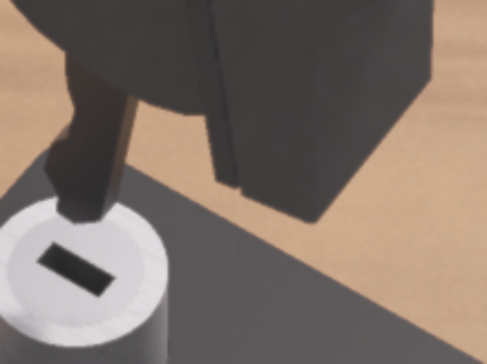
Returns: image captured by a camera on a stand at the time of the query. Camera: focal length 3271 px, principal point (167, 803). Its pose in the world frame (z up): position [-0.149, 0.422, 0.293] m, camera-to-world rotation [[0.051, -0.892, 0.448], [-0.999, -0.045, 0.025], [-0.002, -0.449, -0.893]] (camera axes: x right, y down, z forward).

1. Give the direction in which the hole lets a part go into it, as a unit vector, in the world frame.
[0.00, 0.00, -1.00]
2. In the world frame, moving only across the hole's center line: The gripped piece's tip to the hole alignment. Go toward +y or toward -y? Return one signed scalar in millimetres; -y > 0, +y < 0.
-0.1
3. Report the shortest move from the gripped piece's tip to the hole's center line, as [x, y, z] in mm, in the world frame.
[0.9, 0.1, 0.0]
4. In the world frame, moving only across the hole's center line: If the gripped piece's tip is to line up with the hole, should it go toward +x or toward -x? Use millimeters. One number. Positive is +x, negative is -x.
+0.9
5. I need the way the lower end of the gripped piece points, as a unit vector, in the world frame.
[0.09, 0.14, -0.99]
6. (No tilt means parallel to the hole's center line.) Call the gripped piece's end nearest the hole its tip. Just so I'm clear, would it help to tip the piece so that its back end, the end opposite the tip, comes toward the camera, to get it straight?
No
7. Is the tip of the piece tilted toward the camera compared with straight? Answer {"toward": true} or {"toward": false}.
{"toward": false}
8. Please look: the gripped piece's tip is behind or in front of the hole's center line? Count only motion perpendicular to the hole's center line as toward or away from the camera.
in front
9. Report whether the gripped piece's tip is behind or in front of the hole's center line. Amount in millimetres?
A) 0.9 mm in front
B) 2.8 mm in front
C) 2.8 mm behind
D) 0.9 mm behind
A
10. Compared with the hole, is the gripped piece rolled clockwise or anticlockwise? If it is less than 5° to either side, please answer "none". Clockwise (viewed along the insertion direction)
none
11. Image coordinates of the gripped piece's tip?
(73, 209)
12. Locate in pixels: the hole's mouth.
(76, 270)
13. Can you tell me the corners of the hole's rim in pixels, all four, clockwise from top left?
(53, 241), (116, 277), (98, 298), (35, 262)
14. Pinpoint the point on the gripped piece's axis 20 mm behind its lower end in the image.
(98, 85)
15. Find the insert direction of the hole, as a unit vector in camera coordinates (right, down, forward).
[0.00, 0.45, 0.89]
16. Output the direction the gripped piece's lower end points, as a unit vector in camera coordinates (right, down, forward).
[-0.13, 0.36, 0.92]
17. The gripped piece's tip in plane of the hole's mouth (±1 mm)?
no
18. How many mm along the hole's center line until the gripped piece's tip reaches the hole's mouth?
10.5 mm
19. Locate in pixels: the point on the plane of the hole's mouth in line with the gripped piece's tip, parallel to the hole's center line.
(76, 278)
